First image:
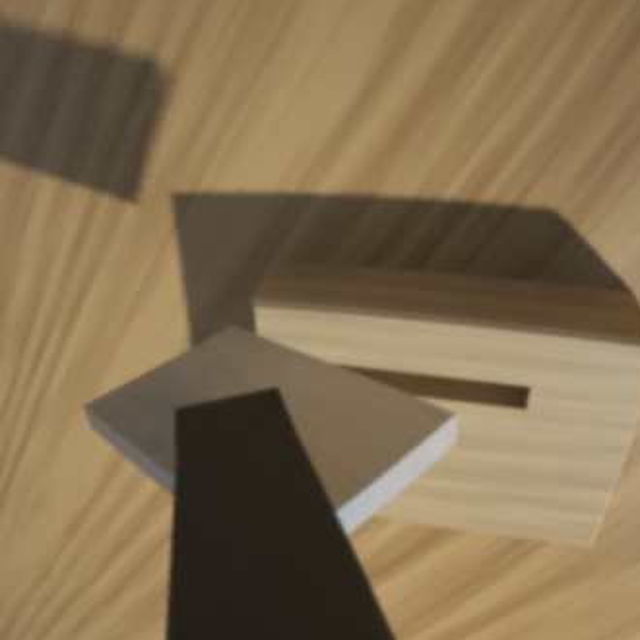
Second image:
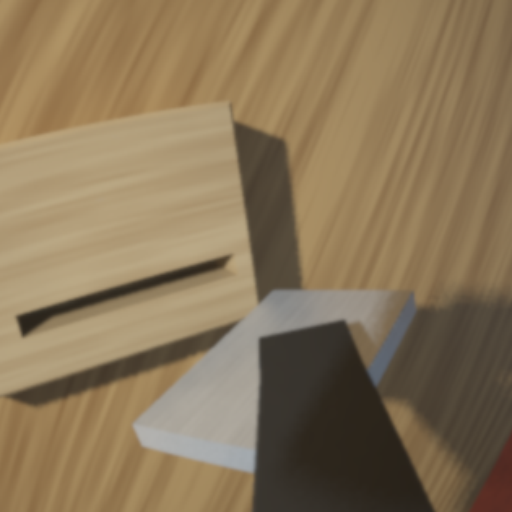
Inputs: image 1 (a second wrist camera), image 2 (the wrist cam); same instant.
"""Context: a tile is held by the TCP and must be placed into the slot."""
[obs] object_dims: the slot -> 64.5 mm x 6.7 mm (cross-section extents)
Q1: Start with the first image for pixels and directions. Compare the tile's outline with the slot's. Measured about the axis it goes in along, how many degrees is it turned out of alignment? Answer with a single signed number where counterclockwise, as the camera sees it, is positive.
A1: +6 degrees
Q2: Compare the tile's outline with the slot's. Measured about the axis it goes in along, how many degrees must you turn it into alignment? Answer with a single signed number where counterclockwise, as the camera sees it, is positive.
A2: -6 degrees
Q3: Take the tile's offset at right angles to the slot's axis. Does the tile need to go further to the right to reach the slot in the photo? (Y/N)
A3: Y
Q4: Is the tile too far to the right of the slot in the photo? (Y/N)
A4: N
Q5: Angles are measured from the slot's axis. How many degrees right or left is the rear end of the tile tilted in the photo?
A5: 30° left.
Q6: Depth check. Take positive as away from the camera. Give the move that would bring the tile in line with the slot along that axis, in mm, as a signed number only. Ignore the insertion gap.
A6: +11.5
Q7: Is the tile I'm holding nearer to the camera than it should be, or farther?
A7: It's nearer than it should be.
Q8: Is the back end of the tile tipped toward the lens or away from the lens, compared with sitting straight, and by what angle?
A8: Away from the lens, 13°
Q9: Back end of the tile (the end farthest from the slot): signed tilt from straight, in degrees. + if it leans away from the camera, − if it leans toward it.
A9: 13°
